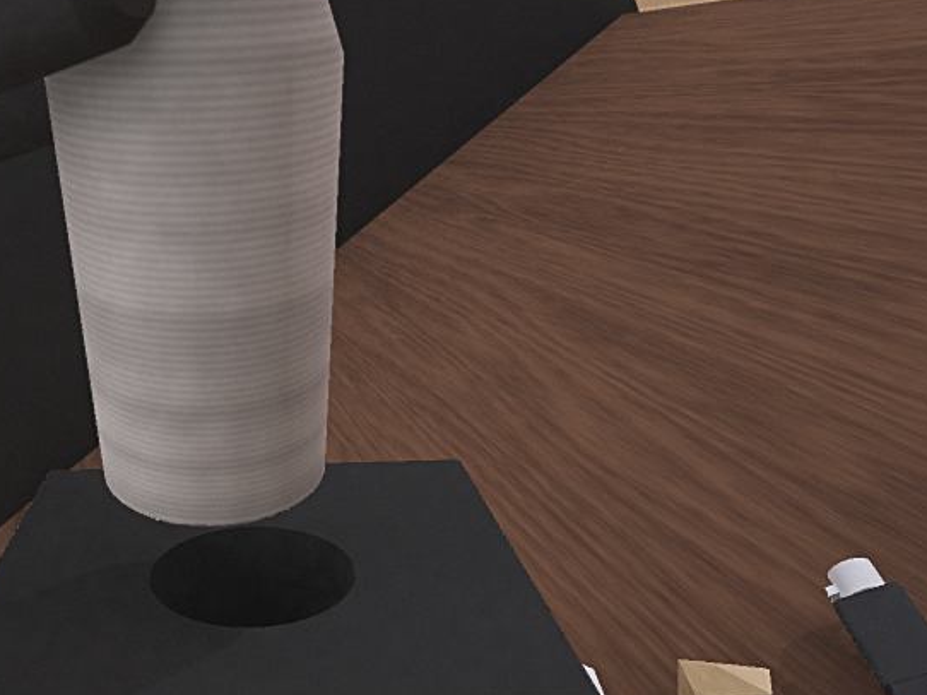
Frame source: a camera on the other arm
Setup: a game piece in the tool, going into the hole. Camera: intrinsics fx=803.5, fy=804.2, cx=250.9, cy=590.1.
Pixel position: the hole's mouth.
[252, 571]
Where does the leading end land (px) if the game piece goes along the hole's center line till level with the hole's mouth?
[221, 584]
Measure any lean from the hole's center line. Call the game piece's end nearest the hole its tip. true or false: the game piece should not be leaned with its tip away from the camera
true
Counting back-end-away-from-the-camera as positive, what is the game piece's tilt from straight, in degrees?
-8 degrees
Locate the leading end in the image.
[215, 467]
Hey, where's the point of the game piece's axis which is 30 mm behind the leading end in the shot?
[196, 101]
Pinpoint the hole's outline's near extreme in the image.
[256, 627]
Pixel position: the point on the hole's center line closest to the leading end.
[248, 457]
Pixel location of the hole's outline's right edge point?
[354, 567]
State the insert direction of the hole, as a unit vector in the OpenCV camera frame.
[0.03, 0.86, 0.51]
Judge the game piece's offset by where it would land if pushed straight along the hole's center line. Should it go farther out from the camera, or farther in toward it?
Farther out from the camera, 2 mm.
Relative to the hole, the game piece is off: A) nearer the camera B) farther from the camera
A
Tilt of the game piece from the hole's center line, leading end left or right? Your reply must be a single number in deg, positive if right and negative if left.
0
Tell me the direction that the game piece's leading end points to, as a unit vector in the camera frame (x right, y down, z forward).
[0.02, 0.78, 0.63]
